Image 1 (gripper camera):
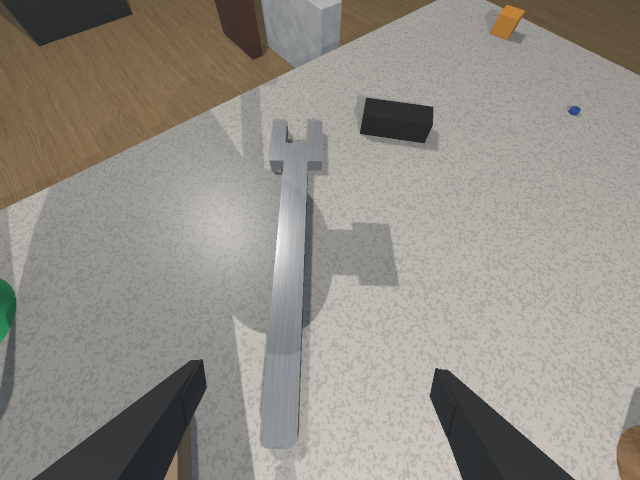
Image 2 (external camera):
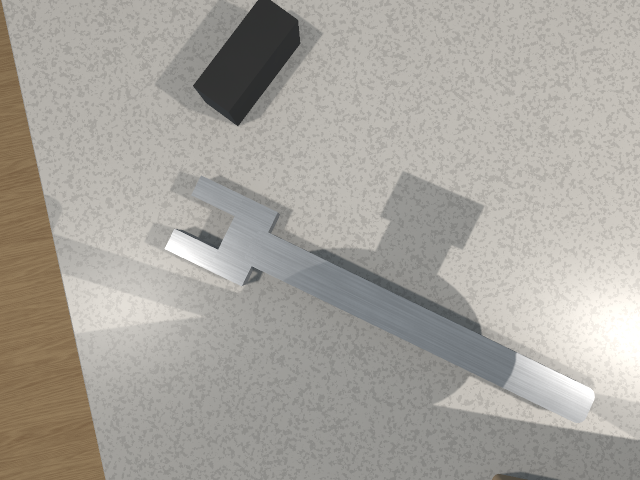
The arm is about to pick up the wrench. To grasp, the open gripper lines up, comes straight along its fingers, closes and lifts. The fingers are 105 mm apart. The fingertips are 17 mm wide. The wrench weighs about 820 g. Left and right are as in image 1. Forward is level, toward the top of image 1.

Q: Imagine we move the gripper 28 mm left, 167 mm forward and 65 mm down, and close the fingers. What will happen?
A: It swings in the fingers, since they grip too far from its center of mass.

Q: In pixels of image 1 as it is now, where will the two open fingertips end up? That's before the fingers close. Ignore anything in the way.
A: [233, 176] and [345, 179]
